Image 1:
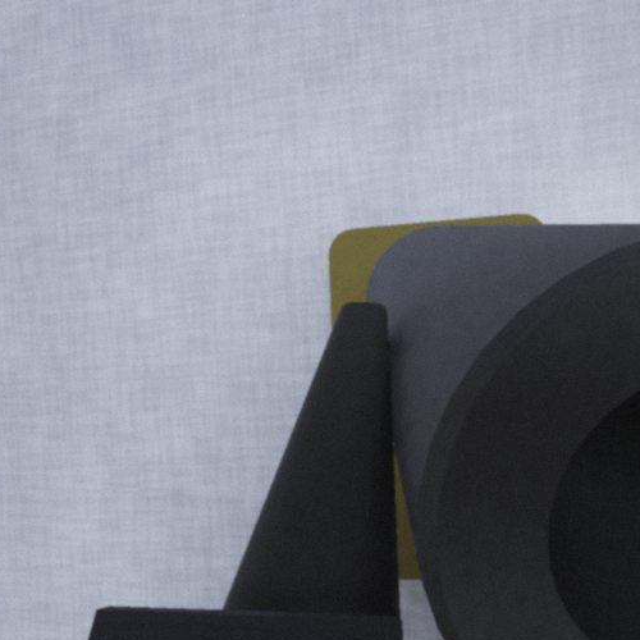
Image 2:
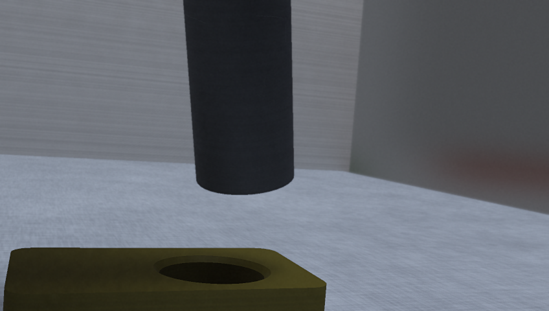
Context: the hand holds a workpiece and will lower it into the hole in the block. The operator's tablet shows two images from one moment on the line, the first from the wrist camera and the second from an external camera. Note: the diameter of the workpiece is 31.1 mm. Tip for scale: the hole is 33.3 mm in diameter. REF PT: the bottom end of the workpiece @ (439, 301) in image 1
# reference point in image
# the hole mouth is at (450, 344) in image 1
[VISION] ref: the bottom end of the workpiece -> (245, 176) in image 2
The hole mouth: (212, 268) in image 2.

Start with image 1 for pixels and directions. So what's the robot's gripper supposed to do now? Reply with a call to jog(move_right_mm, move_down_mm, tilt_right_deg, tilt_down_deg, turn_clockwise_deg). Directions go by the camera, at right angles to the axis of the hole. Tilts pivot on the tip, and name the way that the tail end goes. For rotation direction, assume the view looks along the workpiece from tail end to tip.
jog(-0.6, 8.3, -13, -11, 0)
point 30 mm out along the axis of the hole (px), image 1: (436, 340)
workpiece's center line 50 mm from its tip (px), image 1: (483, 337)
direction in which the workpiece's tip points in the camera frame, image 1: [0.02, -0.22, 0.98]
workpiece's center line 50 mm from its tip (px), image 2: (238, 16)
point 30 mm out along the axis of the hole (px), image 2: (219, 174)
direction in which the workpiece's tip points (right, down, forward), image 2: [0.03, 0.94, 0.33]
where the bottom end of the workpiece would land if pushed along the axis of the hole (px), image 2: (238, 268)
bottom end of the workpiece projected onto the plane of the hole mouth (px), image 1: (453, 310)
